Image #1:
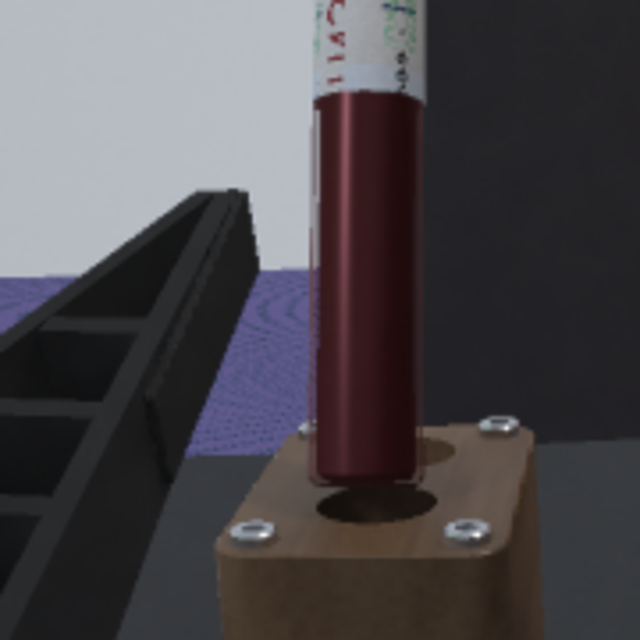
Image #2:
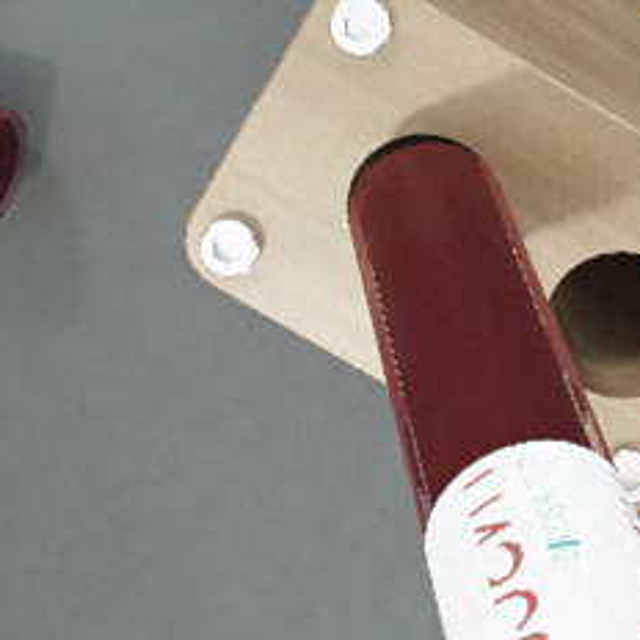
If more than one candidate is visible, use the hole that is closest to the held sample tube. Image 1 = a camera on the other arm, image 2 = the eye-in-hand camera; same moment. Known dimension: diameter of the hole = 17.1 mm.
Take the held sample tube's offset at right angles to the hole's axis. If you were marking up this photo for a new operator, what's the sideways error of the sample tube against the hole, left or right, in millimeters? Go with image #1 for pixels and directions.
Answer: Left, 1.3 mm
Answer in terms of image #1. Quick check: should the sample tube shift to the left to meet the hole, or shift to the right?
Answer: It should shift to the right.
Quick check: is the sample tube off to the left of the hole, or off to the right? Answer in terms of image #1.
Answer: It's off to the left.
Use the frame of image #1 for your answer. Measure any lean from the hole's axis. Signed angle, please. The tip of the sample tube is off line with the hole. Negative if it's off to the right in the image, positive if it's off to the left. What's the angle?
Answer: 4°
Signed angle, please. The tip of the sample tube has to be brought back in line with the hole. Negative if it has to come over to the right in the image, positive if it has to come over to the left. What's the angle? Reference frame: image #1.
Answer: -4°
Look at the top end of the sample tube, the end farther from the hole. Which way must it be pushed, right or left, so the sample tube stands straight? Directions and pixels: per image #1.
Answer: Left
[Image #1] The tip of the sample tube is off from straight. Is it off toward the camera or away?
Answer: toward
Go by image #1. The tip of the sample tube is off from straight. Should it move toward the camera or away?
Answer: away
